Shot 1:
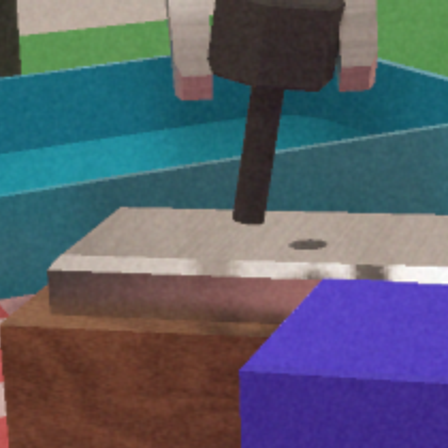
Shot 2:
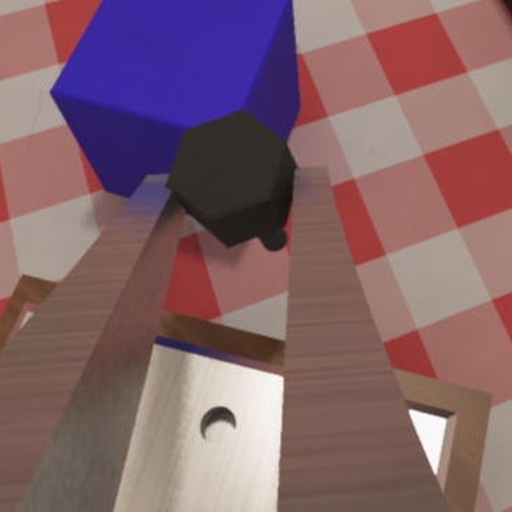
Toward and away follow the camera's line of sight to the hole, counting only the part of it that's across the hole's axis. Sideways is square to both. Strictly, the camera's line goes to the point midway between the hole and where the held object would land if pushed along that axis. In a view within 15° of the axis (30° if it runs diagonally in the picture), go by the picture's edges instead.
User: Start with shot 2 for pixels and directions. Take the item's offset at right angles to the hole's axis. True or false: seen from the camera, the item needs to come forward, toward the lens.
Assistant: True
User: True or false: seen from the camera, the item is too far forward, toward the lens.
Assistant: False
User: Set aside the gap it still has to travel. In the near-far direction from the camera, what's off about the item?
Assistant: It's too far from the camera.
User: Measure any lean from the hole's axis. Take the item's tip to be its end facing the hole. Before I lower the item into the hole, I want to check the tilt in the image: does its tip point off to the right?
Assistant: Yes
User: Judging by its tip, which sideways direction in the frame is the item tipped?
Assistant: Right
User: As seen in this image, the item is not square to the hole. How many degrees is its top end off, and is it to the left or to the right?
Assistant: 9.1 degrees, to the left
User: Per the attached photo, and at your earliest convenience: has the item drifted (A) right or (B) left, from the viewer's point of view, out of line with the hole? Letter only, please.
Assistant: A
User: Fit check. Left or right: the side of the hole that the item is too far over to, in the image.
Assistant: Right
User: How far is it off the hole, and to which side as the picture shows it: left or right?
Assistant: 18.7 mm to the right
